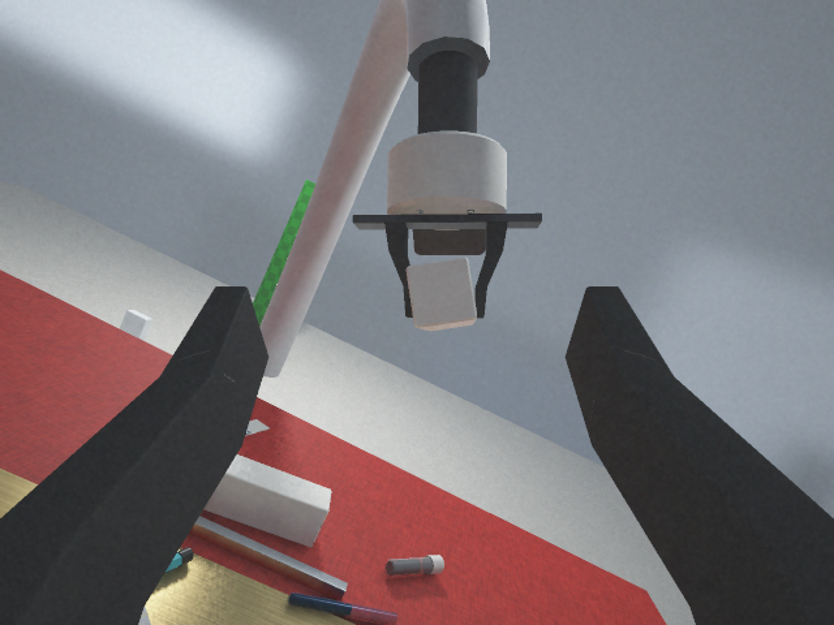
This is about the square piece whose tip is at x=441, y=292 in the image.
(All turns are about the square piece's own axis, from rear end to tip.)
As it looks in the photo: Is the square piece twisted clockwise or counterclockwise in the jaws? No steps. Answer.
Counterclockwise

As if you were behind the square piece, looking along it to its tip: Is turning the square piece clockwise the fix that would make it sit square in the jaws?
No

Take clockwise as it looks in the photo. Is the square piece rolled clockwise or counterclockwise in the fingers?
Counterclockwise
